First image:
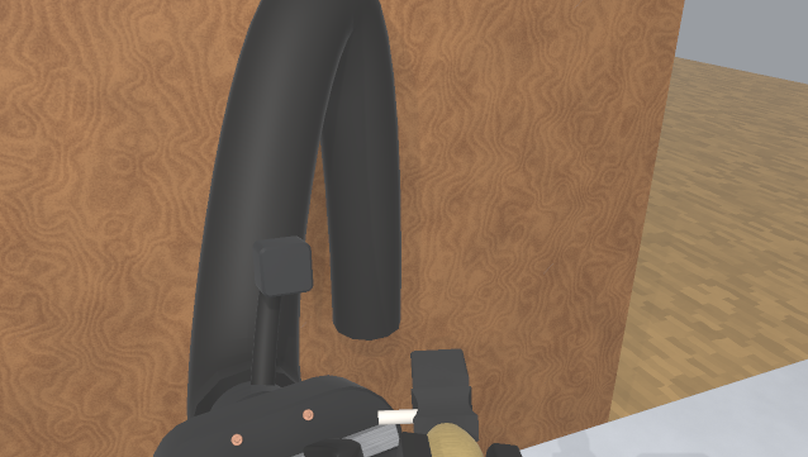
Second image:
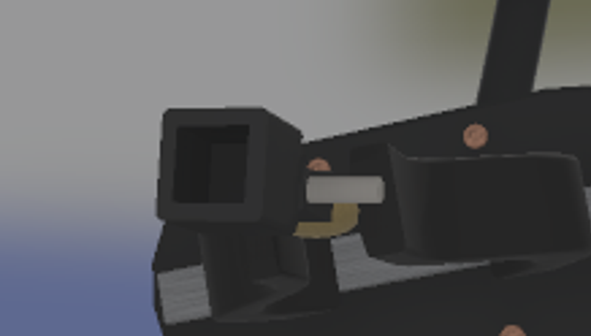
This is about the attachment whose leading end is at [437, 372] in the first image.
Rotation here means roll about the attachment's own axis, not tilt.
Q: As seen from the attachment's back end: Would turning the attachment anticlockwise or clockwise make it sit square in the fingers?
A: Clockwise
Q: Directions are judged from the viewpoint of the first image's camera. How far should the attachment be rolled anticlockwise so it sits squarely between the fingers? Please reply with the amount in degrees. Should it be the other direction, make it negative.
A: -13
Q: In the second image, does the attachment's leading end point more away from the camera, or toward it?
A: Toward
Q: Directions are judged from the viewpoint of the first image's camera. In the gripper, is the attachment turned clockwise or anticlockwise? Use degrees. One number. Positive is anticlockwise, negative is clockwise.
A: 13
